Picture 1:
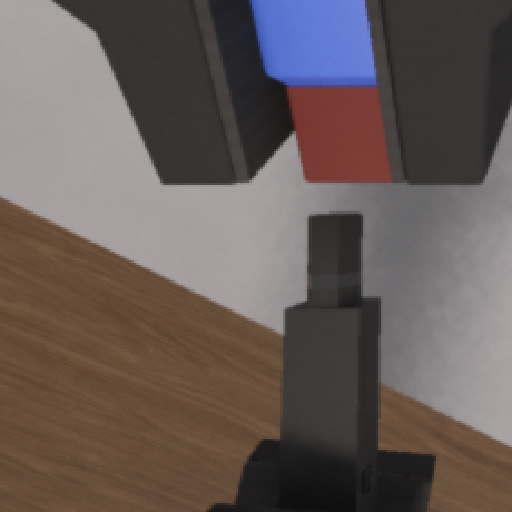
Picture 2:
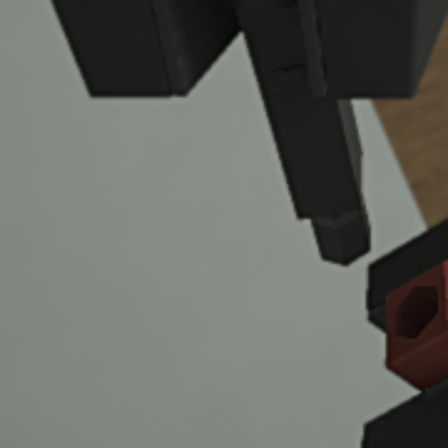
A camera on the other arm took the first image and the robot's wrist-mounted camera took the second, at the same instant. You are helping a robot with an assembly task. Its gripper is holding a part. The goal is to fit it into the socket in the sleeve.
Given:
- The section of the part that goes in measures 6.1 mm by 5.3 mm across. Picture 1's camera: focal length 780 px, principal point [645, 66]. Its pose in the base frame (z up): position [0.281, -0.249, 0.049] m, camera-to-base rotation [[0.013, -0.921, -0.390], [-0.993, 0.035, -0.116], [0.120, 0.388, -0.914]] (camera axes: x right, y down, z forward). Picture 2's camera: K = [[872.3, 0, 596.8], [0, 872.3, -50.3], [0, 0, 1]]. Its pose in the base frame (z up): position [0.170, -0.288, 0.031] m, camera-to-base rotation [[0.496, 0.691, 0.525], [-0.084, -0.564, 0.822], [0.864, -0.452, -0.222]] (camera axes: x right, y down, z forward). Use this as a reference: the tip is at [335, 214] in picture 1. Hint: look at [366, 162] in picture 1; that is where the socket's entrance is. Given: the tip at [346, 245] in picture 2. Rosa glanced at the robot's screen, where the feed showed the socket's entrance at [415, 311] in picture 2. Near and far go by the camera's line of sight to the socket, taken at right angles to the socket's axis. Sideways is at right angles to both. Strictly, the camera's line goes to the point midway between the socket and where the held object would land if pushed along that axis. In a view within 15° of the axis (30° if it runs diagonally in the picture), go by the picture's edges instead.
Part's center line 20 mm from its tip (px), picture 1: [332, 397]
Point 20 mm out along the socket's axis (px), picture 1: [390, 313]
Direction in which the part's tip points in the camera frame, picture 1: [-0.02, -0.99, 0.11]
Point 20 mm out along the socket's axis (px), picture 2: [292, 217]
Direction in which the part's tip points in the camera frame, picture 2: [0.01, 0.84, 0.55]
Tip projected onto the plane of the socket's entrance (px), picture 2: [393, 281]
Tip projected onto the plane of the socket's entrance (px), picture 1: [323, 148]

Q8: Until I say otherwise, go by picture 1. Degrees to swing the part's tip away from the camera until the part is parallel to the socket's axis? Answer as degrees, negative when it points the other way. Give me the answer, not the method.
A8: -28

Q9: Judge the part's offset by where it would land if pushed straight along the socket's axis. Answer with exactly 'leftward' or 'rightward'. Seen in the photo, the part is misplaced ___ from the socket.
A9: leftward

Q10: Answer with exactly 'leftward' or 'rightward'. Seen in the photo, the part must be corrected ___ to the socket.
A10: rightward

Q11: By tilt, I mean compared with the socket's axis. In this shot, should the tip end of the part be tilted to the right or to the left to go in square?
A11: It should be tilted to the left.

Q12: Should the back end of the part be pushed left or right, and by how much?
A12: Right, 10°

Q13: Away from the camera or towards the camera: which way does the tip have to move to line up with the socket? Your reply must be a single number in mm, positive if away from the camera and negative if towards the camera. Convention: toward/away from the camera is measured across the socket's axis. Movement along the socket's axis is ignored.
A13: -5.0
